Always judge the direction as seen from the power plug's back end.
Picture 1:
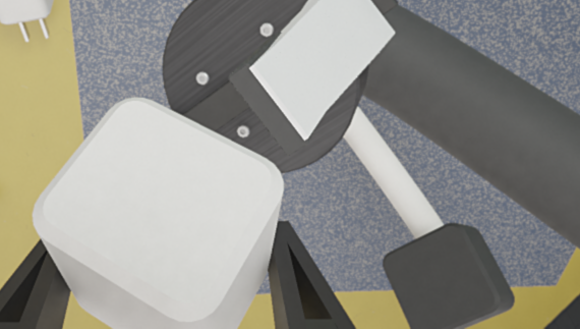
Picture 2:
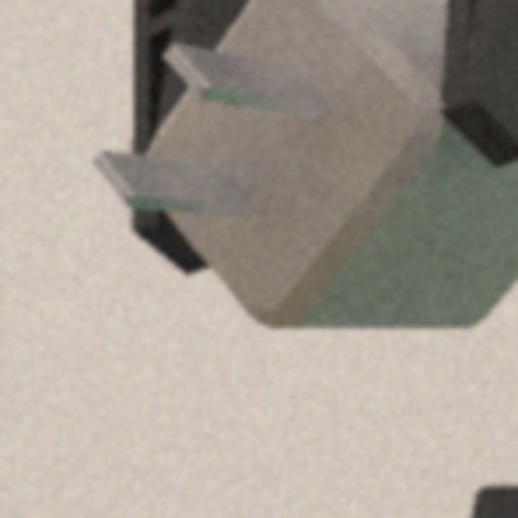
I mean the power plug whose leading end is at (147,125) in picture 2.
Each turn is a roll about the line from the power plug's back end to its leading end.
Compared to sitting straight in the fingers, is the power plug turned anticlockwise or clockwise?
Clockwise

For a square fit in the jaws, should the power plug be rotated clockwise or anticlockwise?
Anticlockwise
